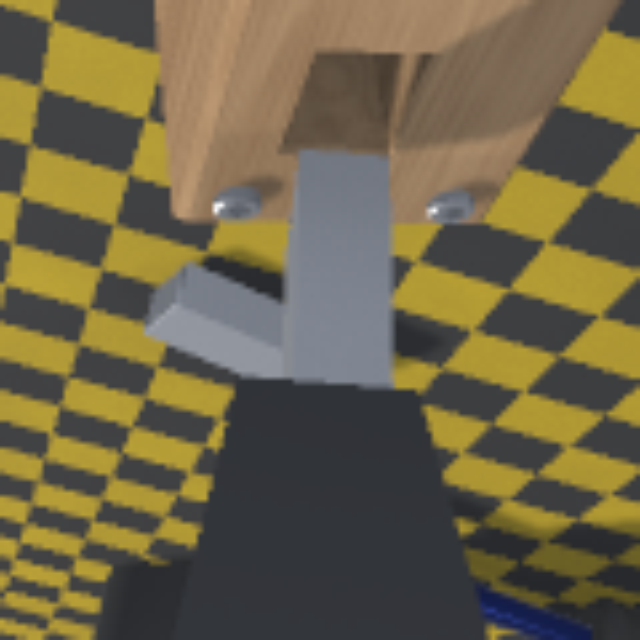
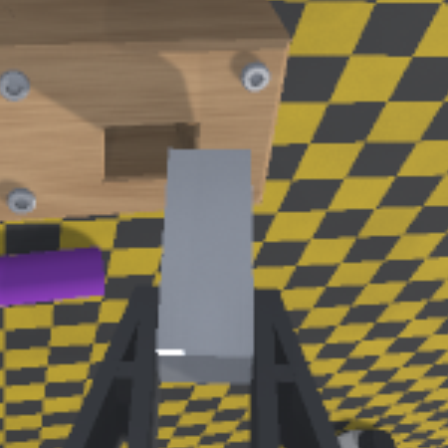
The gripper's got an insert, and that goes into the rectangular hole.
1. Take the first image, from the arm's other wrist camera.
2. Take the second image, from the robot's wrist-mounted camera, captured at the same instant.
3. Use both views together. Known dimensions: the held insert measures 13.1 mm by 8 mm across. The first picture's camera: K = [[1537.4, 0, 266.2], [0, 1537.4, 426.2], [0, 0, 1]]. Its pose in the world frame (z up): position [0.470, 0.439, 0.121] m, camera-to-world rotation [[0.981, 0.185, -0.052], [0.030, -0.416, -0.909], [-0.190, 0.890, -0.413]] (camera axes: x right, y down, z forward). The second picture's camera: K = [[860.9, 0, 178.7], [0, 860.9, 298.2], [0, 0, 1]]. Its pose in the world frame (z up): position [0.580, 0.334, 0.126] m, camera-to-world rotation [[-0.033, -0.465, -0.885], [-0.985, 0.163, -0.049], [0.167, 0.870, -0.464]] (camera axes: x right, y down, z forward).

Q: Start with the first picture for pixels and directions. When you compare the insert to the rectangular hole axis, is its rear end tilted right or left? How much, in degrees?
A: Left, 6°

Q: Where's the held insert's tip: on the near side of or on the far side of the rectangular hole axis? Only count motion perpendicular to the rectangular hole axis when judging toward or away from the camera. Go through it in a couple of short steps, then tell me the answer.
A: The first picture: leading end at (336, 201), rectangular hole at (356, 107)
The second picture: leading end at (209, 165), rectangular hole at (150, 152)
Let g be the gap along the axis, d the offset away from the first picture's camera, and s the offset to the right in the first picture
s ≈ -2.9 mm
In the first picture it looks 8.1 mm out along the axis: 0.84 g + 0.54 d + 0.01 s = 8.1
In the second picture it looks 8.7 mm across the axis (right is positive): 1.0 d - 0.02 s = 8.7
Solving: g = 4.1 mm, d = 8.6 mm
Answer: Far side

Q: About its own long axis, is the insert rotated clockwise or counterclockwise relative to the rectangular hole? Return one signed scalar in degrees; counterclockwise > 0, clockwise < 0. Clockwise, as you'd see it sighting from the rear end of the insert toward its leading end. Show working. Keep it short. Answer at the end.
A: Across its leading end, its midline runs from (297, 198) to (375, 204)
Matched to the rectangular hole, that would run from (298, 195) to (374, 207)
So it's rolled about 6° counterclockwise
Answer: 6

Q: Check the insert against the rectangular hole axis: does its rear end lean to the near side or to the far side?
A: Near side
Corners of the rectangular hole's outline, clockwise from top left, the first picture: (321, 54), (434, 58), (387, 154), (284, 152)
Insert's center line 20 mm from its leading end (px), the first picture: (334, 371)
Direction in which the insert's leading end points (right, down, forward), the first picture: [0.04, -0.81, 0.59]
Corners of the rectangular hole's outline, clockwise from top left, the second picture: (105, 129), (197, 125), (191, 174), (104, 179)
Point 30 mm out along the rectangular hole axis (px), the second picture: (187, 275)
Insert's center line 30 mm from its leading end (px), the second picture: (206, 315)
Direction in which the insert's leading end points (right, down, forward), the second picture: [0.04, -0.81, 0.59]
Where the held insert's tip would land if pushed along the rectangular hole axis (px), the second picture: (203, 150)
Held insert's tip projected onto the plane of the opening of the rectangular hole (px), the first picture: (331, 162)

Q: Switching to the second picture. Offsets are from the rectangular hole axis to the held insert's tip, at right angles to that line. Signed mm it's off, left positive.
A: -8.5 mm

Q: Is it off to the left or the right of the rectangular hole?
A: right

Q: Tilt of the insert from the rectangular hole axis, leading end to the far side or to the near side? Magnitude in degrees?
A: Near side, 5°

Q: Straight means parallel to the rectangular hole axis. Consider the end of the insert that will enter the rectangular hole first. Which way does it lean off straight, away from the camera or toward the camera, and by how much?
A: Toward the camera, 5°
